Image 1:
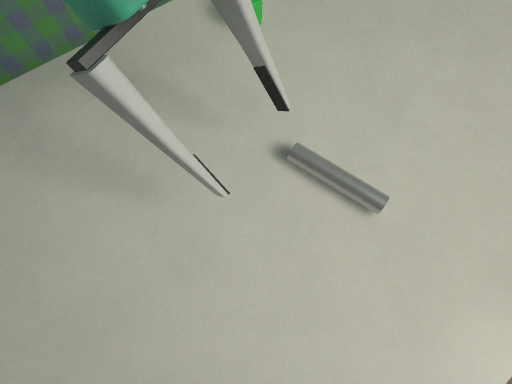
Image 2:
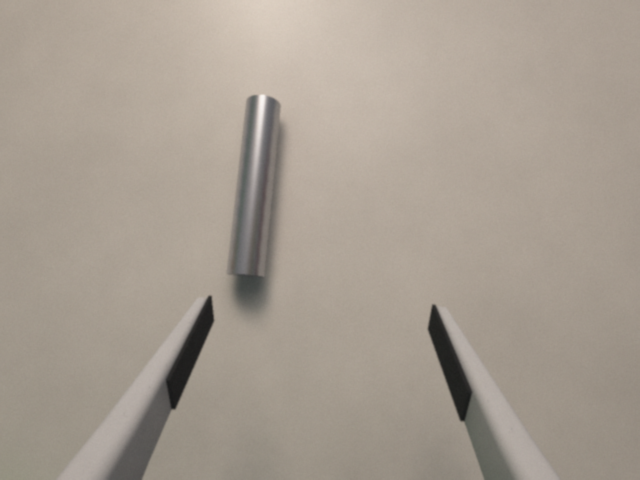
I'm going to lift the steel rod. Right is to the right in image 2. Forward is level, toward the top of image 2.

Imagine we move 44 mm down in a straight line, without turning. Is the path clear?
Yes.
